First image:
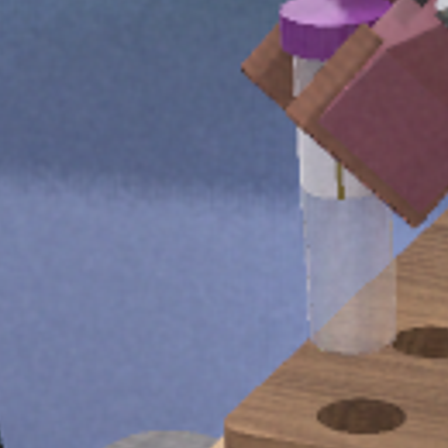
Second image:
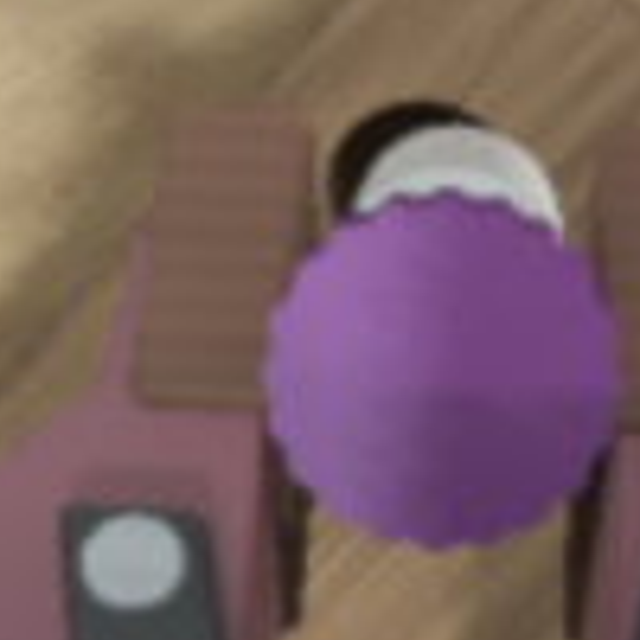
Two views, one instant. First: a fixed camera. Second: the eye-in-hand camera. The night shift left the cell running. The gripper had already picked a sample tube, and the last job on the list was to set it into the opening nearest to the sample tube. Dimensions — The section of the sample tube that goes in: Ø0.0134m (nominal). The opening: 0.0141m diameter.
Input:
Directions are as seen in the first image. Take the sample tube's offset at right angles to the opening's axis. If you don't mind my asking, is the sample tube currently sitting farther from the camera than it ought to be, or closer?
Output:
farther
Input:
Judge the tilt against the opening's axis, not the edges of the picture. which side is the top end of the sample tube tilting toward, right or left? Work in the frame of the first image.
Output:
left
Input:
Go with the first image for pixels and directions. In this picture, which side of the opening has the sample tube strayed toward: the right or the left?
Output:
It has strayed toward the left.
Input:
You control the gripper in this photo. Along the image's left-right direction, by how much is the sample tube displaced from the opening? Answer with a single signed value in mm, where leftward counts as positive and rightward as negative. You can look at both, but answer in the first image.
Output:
+1.3 mm
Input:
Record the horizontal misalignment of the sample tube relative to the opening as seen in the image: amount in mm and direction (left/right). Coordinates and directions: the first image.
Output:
1.3 mm left
